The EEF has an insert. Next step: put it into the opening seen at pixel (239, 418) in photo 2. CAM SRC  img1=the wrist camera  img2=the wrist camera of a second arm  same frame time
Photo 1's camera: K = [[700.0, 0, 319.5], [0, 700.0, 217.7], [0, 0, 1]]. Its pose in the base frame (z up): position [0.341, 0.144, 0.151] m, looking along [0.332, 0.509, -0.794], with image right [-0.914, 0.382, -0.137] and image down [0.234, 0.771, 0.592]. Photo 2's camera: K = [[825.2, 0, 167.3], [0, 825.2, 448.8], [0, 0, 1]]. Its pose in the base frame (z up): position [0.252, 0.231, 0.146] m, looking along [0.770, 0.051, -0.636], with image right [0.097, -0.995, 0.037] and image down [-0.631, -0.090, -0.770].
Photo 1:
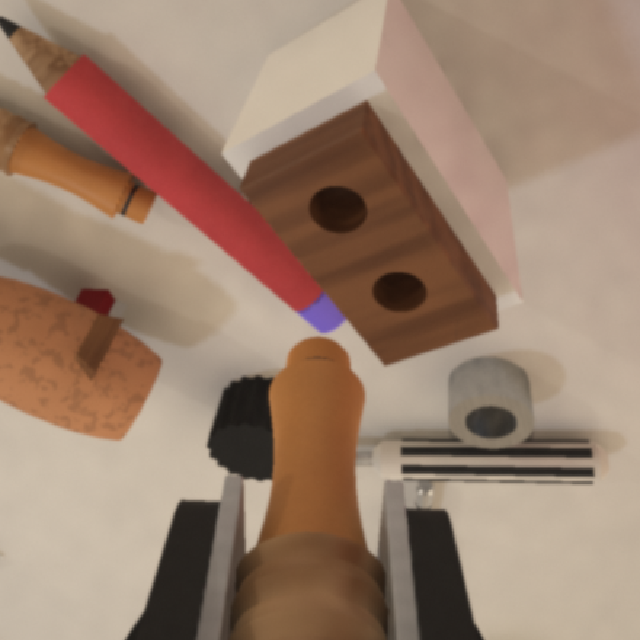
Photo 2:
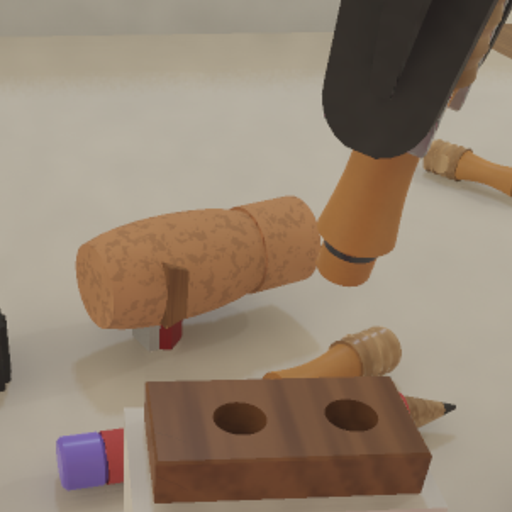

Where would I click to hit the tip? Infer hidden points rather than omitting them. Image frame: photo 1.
(318, 361)
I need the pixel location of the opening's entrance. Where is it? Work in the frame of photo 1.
(399, 292)
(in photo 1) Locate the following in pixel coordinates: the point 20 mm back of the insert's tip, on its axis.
(314, 466)
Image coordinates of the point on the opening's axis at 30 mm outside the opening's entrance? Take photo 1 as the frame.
(390, 426)
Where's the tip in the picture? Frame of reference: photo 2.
(342, 269)
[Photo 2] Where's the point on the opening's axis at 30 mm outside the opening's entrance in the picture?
(256, 271)
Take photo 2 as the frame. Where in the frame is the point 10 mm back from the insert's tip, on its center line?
(361, 219)
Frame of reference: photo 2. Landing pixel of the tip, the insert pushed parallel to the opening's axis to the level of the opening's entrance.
(316, 405)
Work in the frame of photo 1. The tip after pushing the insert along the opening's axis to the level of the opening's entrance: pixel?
(340, 240)
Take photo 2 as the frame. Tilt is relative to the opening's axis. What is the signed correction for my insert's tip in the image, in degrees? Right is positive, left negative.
8°
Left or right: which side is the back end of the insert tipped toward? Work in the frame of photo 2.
Right
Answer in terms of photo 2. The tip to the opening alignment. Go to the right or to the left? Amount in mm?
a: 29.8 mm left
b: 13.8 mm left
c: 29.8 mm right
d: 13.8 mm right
b
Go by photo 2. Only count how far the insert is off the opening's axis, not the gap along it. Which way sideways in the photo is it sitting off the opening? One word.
right
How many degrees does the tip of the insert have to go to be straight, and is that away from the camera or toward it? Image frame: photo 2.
9°, toward the camera
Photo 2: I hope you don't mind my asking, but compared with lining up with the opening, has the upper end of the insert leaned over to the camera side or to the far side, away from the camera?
Camera side
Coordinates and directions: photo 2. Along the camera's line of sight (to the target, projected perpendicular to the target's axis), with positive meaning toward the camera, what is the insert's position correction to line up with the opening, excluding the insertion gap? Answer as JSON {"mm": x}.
{"mm": 7.4}
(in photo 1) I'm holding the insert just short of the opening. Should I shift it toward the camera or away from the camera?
I should shift it away from the camera.
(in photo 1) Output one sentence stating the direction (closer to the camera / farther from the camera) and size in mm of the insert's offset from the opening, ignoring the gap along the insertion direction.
The insert is 10.4 mm closer to the camera.
